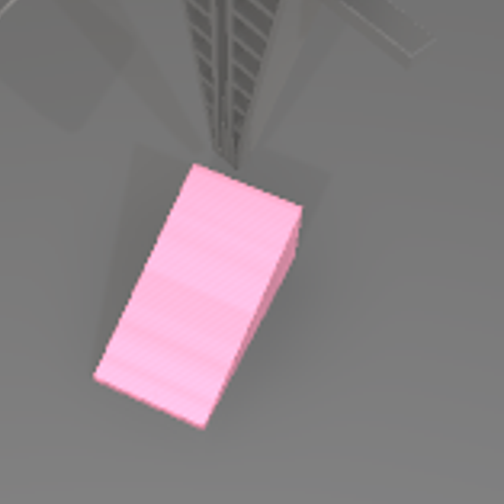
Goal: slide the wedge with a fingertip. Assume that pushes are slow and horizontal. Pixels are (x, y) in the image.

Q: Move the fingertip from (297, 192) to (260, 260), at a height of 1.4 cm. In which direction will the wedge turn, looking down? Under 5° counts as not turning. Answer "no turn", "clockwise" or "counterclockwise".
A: clockwise
